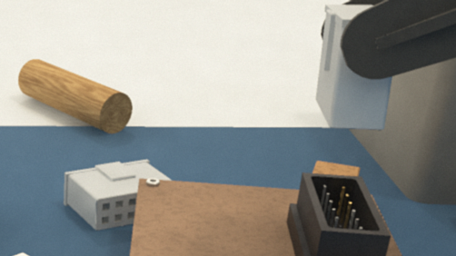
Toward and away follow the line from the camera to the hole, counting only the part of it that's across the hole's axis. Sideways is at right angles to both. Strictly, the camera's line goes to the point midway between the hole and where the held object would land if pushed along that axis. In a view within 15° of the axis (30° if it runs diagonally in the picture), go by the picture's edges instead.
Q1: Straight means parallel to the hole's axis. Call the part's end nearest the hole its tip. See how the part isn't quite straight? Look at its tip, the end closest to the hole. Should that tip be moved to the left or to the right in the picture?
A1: Left

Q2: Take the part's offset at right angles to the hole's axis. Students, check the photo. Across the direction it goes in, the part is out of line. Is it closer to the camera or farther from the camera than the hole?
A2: Closer

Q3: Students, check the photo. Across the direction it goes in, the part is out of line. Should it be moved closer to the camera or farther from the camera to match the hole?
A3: Farther

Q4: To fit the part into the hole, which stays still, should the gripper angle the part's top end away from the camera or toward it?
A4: Angle the top end 5 degrees toward the camera.

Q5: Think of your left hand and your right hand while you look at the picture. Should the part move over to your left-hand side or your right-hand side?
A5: It should move over to the right-hand side.
